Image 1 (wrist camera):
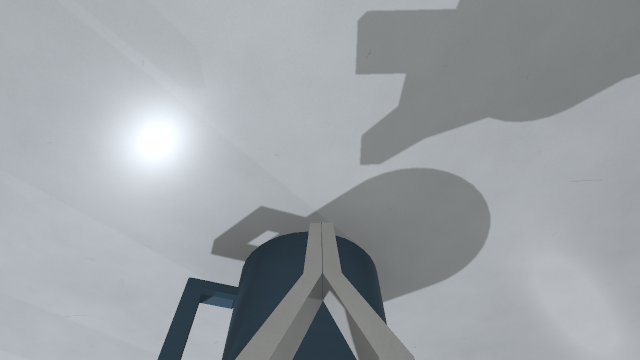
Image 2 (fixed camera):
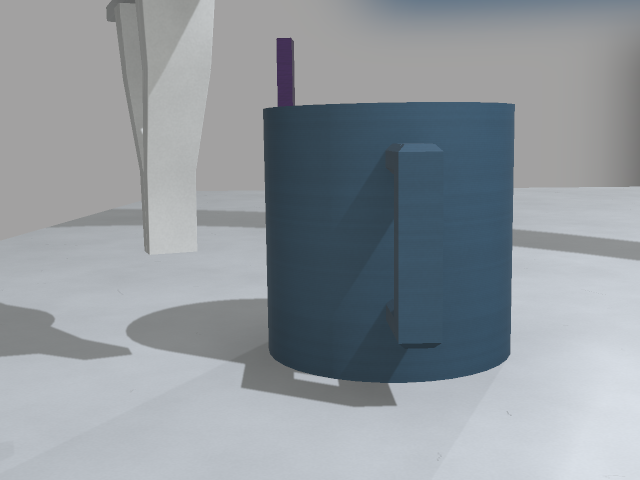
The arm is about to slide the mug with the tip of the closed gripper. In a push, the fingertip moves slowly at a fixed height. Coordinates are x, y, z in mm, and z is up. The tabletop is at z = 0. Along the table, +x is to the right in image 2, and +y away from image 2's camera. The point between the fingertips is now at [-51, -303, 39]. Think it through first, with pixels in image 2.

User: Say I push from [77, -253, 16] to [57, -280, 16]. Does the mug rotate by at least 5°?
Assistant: Center of mass: [389, 251]
Path: [518, 286] to [483, 301]
Looking along the push, its line passes 23 mm left of the center of mass.
Pushing on the left turns it clockwise.
Answer: Yes
